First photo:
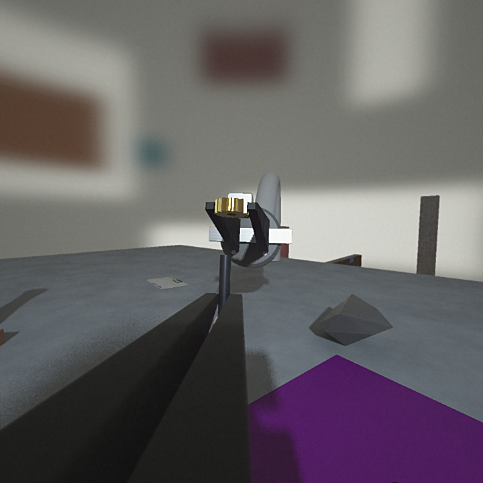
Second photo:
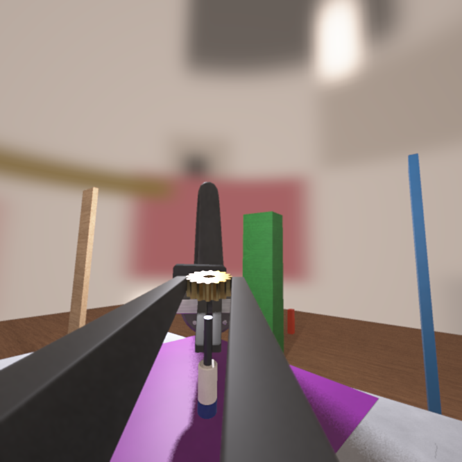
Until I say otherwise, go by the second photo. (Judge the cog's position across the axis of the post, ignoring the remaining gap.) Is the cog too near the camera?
Yes
